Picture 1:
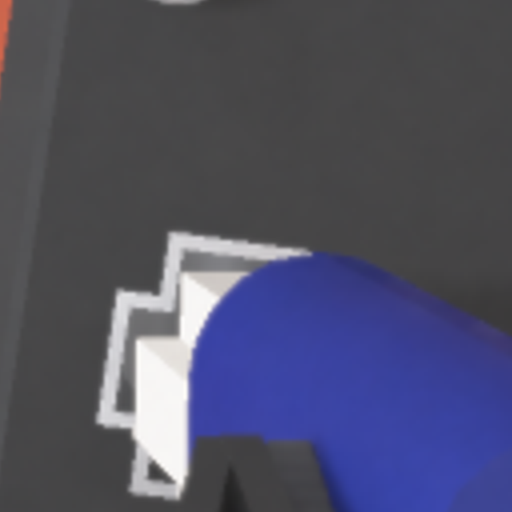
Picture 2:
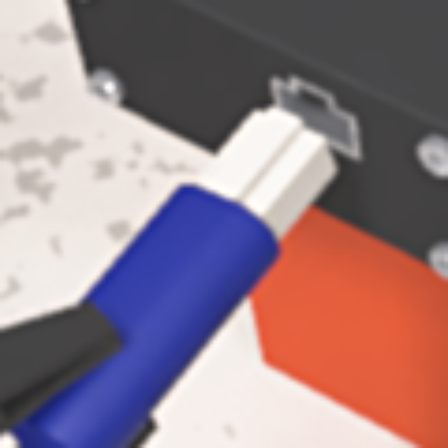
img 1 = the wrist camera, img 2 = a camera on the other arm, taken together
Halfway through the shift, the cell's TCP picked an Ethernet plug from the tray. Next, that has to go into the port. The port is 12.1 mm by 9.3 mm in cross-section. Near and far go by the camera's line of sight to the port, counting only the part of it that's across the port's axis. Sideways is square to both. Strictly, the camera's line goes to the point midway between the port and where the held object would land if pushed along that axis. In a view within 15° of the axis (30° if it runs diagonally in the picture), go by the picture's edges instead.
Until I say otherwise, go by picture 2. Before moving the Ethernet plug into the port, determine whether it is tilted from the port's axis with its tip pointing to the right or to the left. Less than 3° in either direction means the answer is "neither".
neither
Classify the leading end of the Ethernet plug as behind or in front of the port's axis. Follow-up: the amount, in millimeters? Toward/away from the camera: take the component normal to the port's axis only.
in front, 0.1 mm
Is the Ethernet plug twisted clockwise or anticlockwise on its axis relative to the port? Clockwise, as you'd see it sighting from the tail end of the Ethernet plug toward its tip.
anticlockwise
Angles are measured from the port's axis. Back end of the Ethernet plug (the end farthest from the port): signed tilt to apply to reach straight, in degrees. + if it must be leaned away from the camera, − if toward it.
-3°
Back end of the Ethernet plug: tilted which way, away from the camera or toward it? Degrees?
Away from the camera, 3°
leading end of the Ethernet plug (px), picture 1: (244, 387)
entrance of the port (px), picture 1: (232, 374)
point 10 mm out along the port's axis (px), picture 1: (263, 405)
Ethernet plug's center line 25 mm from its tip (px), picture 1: (364, 482)
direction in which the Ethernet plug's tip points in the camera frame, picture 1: [-0.05, -0.14, 0.99]
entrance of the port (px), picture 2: (316, 118)
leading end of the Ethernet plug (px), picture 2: (297, 139)
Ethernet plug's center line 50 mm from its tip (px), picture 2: (64, 418)
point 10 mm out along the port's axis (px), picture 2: (272, 168)
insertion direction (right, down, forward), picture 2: [0.55, -0.69, 0.48]
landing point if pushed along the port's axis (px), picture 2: (316, 118)
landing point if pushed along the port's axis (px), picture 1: (231, 373)
